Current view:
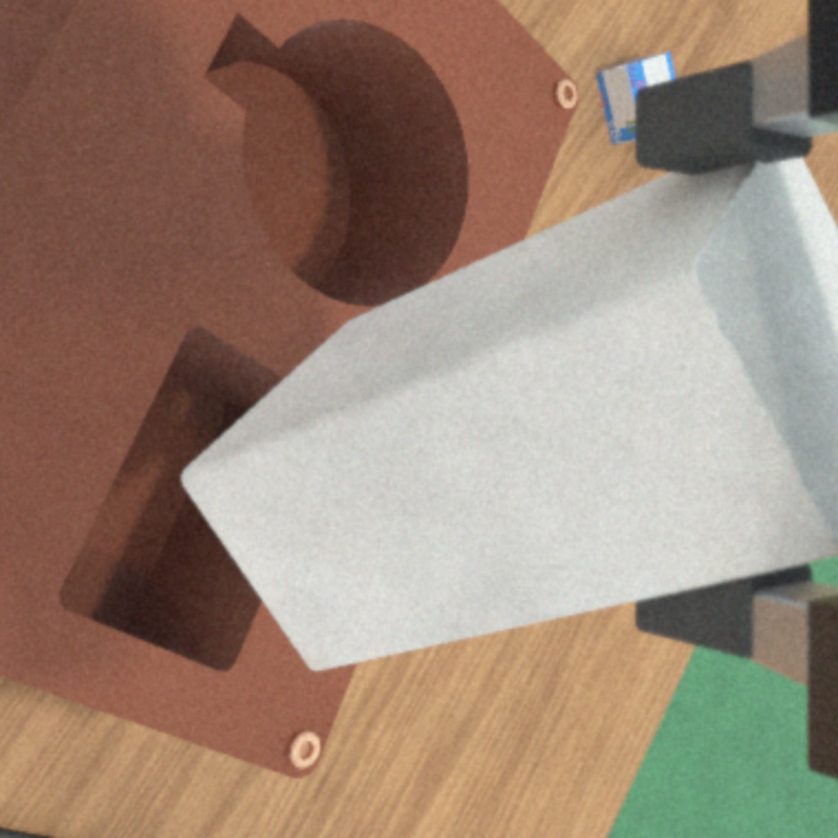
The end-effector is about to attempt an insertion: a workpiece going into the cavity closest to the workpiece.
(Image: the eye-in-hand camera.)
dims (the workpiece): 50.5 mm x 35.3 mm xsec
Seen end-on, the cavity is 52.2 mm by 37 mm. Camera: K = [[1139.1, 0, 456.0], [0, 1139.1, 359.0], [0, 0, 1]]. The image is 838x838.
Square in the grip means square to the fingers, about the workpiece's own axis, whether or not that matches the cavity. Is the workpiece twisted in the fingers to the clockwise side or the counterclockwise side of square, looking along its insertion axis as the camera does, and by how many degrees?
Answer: the counterclockwise side, 29 degrees
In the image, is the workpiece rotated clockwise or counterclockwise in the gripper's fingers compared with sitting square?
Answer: counterclockwise
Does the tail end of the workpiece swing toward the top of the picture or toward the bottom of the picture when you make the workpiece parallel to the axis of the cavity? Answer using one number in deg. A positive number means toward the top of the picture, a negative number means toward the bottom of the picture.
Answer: -20
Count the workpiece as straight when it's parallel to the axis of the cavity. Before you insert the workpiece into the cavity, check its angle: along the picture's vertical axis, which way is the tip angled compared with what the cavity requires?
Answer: Down
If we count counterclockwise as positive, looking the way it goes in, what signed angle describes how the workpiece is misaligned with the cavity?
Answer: -31°
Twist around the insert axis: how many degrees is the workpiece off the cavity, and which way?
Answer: 31°, clockwise
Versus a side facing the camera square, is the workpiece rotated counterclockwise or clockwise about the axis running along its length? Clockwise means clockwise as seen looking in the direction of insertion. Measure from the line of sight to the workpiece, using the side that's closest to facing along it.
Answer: counterclockwise
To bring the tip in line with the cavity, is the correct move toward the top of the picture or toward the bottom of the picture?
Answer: down
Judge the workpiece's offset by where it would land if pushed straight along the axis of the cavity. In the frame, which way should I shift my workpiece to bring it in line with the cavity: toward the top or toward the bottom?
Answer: bottom
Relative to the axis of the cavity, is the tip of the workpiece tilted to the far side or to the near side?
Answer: near side
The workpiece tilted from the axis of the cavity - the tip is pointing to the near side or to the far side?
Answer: near side
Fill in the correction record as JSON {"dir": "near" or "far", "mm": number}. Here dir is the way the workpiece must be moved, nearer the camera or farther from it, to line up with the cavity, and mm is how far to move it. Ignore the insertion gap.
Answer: {"dir": "near", "mm": 1}
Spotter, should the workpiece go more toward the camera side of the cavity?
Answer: Yes
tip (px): [335, 480]
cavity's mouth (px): [211, 500]
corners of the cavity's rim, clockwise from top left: [192, 320], [341, 415], [230, 676], [53, 604]
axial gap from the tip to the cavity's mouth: 33 mm
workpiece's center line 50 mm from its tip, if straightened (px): [575, 514]
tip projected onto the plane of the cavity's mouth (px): [223, 465]
